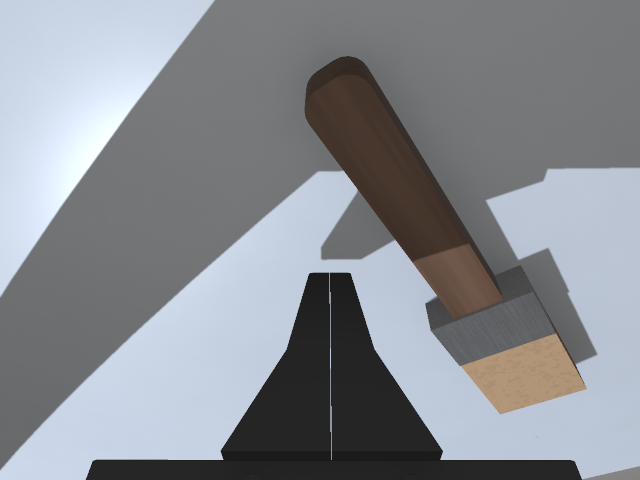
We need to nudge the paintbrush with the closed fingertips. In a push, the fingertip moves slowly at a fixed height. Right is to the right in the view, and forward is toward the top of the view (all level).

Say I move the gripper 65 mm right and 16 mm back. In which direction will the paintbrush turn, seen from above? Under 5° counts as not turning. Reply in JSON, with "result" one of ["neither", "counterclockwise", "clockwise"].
{"result": "neither"}

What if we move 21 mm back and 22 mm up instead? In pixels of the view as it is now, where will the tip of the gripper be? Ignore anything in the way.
[329, 368]

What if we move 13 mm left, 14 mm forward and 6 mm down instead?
[290, 235]
